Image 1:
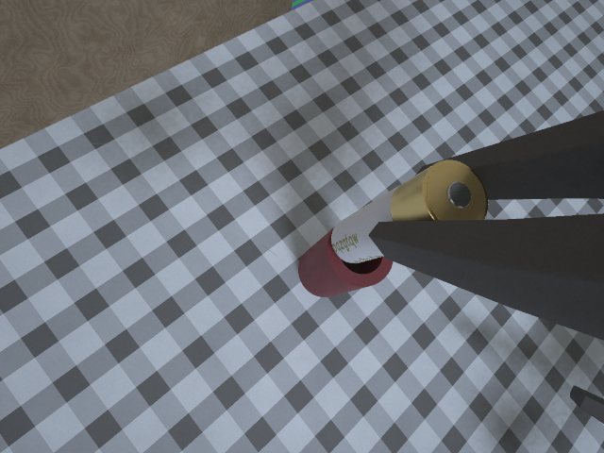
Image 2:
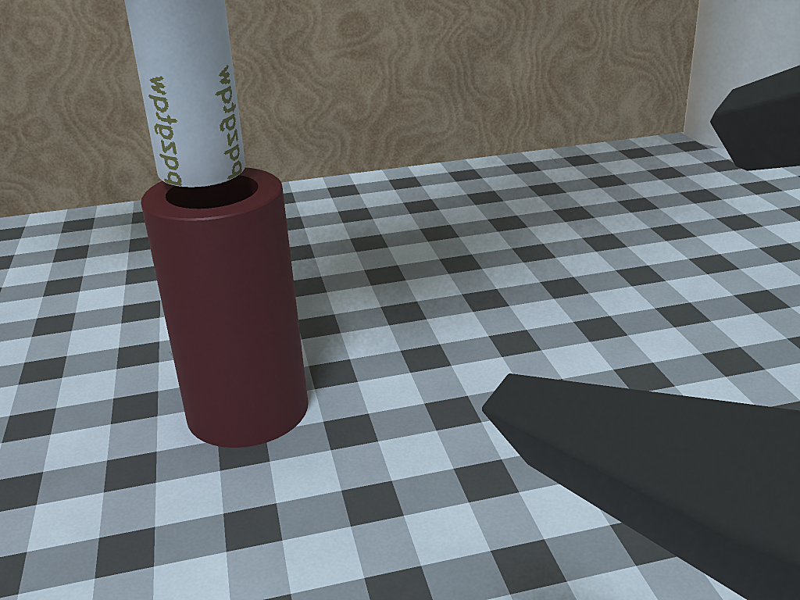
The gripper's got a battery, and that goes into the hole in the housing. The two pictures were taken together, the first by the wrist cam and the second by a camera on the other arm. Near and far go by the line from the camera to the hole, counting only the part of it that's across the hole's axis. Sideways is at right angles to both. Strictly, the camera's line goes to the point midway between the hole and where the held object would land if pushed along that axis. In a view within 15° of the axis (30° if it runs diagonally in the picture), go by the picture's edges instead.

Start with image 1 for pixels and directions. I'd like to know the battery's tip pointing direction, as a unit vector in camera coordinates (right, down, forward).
[-0.28, 0.21, 0.94]
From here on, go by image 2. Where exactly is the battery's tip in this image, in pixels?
(202,169)
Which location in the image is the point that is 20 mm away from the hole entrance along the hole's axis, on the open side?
(198,108)
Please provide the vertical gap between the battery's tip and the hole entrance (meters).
0.0033
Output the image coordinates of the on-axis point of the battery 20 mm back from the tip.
(189,89)
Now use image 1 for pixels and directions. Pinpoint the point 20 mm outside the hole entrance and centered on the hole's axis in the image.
(379,241)
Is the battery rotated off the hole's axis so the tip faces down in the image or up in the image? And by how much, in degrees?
4° up
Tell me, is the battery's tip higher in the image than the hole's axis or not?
Yes
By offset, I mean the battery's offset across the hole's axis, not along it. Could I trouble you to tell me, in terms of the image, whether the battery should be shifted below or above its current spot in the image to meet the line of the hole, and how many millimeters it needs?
Below, 6.0 mm
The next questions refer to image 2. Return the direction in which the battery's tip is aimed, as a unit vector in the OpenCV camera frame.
[0.02, 0.84, 0.55]
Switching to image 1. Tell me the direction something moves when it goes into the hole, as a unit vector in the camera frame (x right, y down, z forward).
[-0.22, 0.26, 0.94]
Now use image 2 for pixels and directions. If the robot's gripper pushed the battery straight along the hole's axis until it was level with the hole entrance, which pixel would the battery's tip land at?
(204,182)
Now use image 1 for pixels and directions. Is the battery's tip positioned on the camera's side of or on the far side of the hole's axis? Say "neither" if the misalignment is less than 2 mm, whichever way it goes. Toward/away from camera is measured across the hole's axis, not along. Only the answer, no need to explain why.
Camera's side
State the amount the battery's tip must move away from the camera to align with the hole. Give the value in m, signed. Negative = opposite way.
0.0026
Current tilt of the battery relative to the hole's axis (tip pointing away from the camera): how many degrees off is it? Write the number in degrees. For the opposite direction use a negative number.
-1
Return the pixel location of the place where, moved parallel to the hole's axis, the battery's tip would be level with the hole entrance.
(350,242)
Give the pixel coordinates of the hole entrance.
(361,250)
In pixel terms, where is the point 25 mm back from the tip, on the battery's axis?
(378,229)
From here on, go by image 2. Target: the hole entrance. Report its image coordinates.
(212,190)
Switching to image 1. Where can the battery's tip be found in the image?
(352,240)
